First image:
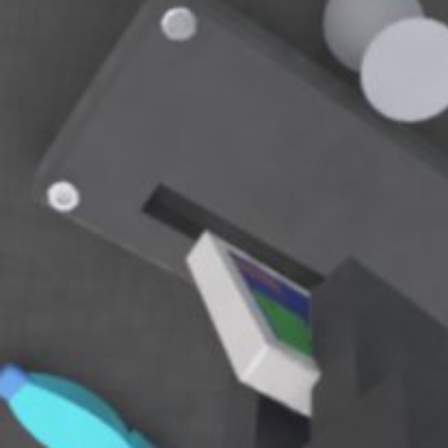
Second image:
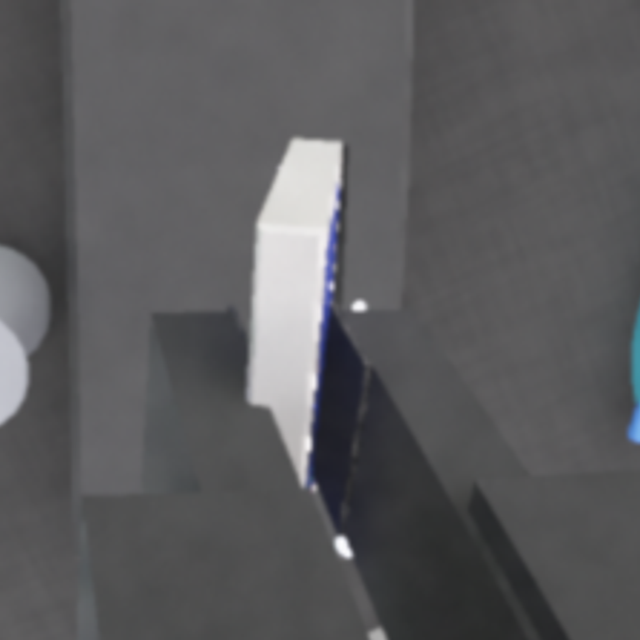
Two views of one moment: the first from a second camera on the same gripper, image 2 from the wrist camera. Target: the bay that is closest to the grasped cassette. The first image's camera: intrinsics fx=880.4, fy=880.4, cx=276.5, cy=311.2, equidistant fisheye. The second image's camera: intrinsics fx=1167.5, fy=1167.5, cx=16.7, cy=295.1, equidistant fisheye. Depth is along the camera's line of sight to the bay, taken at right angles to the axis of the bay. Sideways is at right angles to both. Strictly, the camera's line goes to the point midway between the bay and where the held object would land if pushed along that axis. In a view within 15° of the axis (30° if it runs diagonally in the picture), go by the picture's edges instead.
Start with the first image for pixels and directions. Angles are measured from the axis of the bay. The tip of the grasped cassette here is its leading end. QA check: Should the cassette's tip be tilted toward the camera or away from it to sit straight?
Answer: The tip should be tilted 7° toward the camera.
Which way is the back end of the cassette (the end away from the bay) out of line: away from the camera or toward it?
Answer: Toward it
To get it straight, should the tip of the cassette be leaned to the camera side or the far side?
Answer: Lean it 7° to the camera side.
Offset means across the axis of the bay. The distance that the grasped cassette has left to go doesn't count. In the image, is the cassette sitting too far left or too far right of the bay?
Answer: Right
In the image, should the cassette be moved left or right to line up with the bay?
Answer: Left
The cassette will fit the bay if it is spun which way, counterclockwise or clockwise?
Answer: counterclockwise
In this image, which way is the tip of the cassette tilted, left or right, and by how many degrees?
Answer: Left, 8 degrees
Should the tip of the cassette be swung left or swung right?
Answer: It should be swung right.
